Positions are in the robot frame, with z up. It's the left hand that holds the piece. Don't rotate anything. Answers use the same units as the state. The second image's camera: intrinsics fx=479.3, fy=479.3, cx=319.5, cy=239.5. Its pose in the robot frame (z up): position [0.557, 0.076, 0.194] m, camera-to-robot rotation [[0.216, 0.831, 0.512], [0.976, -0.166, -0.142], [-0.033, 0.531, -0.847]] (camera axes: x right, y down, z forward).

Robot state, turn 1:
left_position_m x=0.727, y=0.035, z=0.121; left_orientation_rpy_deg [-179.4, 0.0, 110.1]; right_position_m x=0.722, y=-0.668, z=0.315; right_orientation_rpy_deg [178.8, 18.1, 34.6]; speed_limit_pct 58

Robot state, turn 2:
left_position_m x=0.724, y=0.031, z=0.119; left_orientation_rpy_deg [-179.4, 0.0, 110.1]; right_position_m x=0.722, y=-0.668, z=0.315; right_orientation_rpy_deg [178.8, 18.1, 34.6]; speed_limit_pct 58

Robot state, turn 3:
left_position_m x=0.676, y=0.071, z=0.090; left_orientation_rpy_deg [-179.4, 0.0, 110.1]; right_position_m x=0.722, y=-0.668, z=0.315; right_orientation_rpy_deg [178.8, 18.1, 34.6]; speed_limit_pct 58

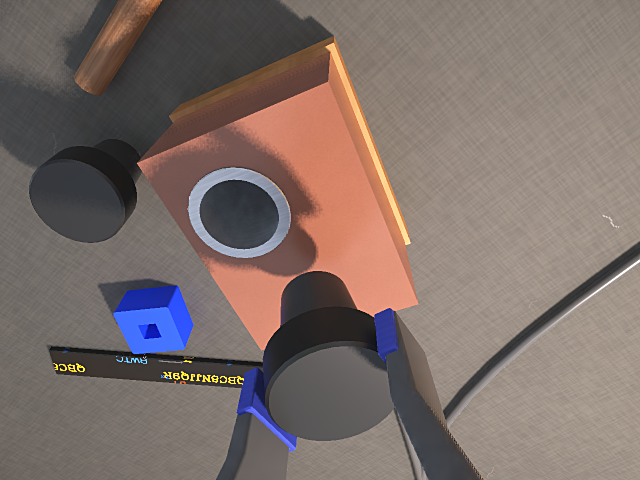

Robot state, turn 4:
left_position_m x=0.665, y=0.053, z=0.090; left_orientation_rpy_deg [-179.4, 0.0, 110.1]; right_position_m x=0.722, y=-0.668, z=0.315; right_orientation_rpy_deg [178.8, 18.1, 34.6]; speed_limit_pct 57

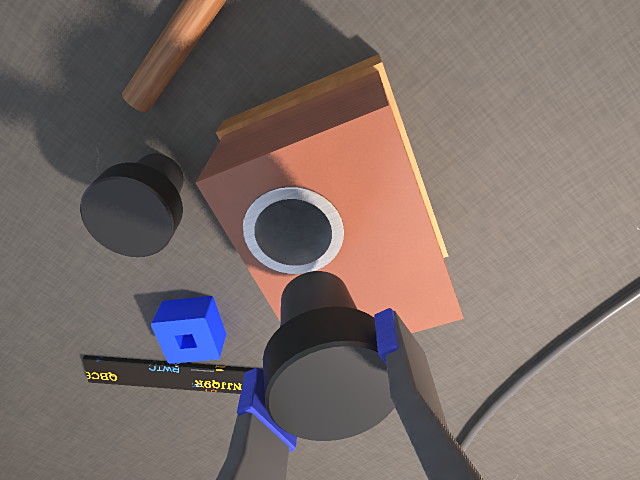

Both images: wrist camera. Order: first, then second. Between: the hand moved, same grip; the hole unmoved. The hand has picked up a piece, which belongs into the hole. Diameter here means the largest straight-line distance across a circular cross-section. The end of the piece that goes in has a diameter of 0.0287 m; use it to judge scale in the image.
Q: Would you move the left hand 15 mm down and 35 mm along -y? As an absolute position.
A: x=0.665, y=0.018, z=0.075

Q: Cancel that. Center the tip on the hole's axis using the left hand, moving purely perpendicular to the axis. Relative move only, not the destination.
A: x=-0.018, y=-0.005, z=0.000

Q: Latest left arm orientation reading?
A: [-179.4, 0.0, 110.1]
